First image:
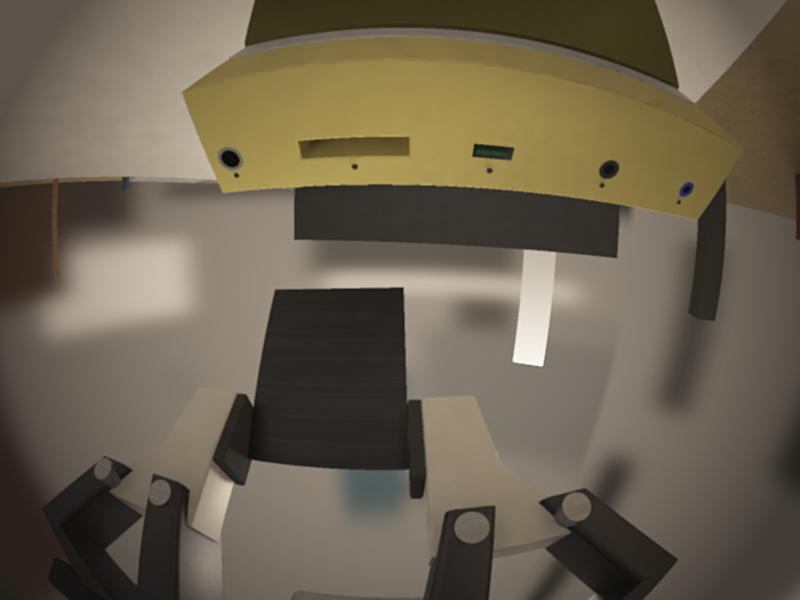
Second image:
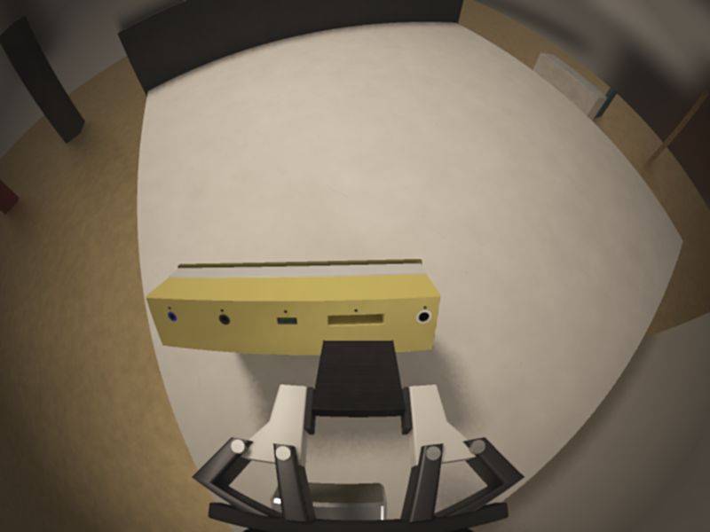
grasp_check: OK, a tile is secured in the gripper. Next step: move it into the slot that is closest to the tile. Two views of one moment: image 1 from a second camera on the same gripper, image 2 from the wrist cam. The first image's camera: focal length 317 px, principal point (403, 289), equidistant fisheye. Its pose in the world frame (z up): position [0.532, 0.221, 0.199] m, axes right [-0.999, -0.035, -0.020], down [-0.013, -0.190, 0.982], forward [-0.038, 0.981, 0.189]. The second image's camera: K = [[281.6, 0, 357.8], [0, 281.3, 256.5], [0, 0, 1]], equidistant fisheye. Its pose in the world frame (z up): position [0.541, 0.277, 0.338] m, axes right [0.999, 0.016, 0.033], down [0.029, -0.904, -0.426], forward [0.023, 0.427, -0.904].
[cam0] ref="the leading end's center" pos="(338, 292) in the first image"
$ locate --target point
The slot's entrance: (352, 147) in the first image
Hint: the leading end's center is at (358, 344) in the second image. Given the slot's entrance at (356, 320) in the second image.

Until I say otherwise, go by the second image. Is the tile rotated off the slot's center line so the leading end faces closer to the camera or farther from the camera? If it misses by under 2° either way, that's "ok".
ok
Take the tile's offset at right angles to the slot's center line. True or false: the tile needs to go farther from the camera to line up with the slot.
True
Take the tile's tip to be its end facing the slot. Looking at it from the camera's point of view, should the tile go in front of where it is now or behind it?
behind
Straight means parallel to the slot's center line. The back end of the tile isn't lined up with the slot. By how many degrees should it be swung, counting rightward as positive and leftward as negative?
+3°
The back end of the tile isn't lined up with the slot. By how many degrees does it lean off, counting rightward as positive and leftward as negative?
-3°
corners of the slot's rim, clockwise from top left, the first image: (296, 141), (409, 137), (409, 157), (301, 160)
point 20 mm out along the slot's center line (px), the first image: (340, 188)
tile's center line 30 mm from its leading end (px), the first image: (328, 422)
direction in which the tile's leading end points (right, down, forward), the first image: [-0.02, -0.83, 0.56]
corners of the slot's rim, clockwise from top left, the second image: (327, 315), (384, 314), (383, 323), (328, 325)
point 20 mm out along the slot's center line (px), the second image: (357, 340)
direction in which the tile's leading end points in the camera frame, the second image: [0.00, -0.34, 0.94]
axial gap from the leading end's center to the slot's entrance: 41 mm
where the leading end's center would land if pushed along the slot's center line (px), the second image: (354, 299)
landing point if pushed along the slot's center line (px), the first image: (359, 184)
